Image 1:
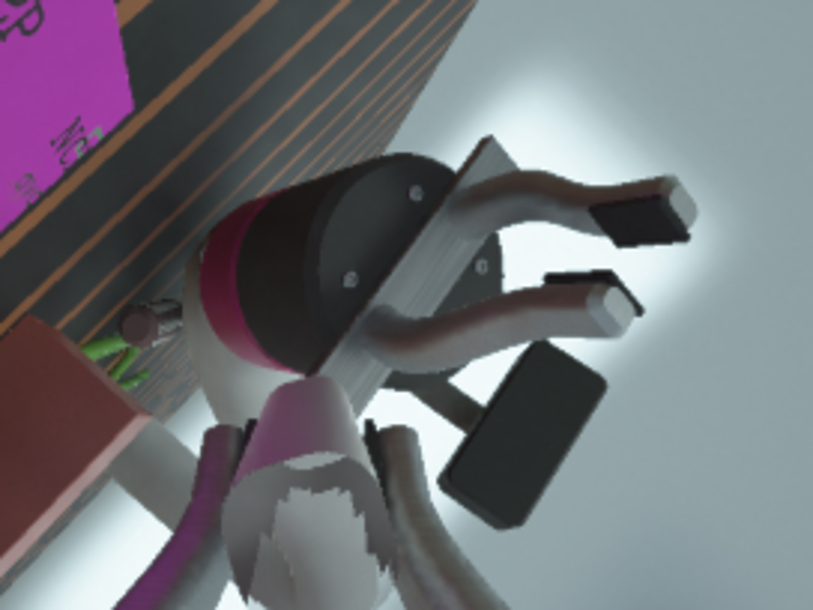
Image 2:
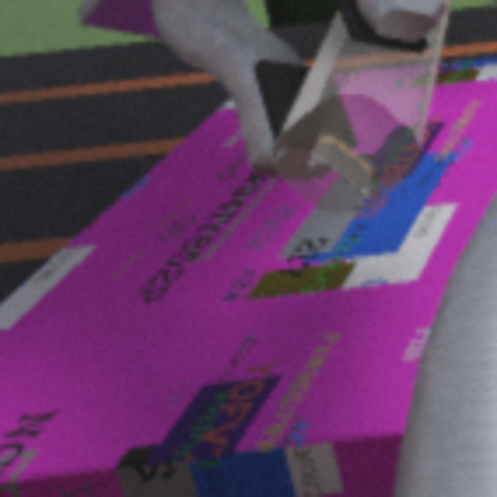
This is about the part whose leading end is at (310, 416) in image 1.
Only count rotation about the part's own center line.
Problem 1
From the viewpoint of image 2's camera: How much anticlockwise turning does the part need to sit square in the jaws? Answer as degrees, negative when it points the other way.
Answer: 16
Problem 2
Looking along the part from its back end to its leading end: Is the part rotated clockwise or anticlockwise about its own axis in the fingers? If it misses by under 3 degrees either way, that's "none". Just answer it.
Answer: anticlockwise
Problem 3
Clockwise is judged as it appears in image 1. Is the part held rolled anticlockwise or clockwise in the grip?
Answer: anticlockwise
